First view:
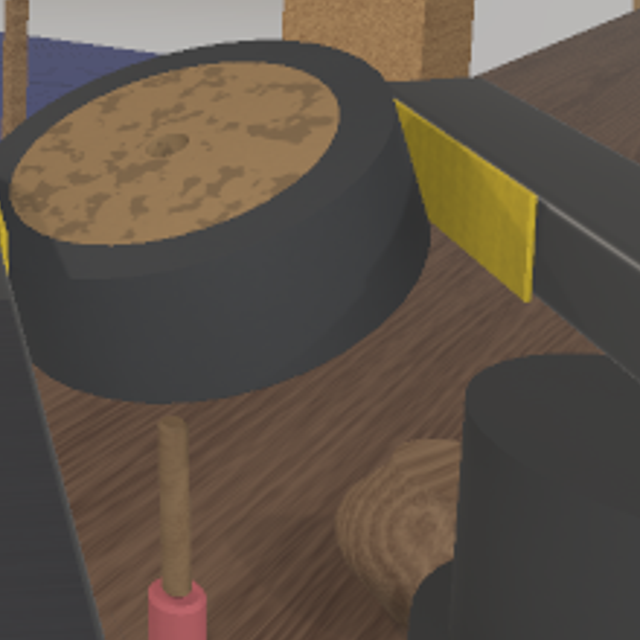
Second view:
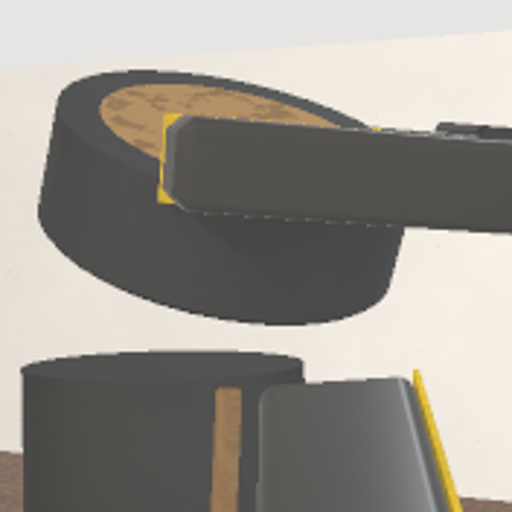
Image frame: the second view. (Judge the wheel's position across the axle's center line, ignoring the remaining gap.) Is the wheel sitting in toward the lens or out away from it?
out
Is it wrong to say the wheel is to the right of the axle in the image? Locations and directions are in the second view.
Yes
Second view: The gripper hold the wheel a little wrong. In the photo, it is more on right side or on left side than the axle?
Left side
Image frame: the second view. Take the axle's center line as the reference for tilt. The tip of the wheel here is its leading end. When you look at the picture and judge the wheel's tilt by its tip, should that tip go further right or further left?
The tip should go further right.
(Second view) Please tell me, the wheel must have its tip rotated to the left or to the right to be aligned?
To the right.
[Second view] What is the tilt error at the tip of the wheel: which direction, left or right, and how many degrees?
Left, 10°
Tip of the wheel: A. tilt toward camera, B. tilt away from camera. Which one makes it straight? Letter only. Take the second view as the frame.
A
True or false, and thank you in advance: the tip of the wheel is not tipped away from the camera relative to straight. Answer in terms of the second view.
False
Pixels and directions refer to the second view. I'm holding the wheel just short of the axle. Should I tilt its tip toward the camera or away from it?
Toward the camera.
